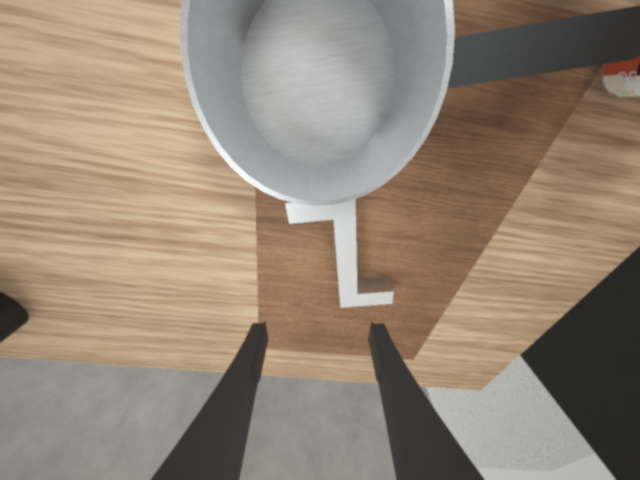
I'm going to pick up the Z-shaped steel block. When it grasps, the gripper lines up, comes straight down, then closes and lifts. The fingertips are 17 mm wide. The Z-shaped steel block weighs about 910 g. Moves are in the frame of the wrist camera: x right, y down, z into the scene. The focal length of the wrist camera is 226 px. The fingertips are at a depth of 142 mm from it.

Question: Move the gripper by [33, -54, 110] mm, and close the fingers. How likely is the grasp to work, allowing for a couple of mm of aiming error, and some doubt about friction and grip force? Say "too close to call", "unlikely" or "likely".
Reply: likely
